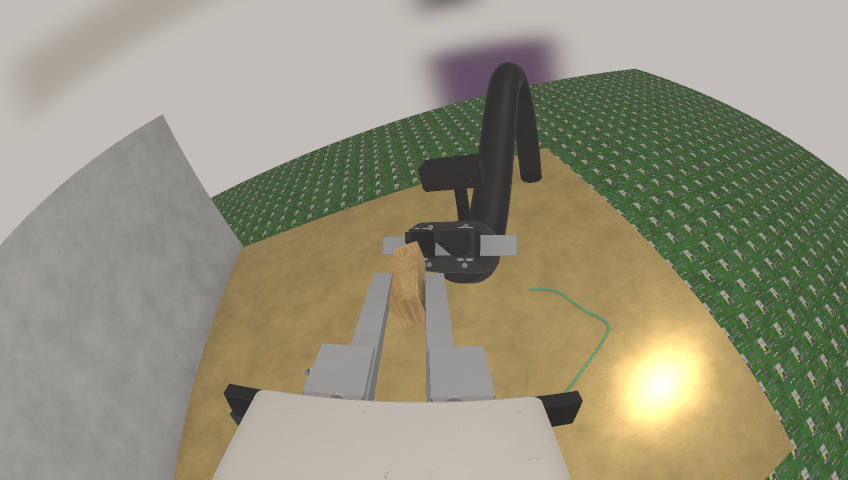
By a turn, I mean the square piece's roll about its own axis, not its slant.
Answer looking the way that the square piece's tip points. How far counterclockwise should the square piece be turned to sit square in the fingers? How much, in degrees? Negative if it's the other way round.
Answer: -20
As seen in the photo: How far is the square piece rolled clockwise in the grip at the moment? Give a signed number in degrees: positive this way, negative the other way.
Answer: -20
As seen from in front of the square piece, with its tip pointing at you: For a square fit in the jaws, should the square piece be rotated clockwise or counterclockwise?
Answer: counterclockwise
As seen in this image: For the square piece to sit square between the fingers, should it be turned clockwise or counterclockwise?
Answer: clockwise
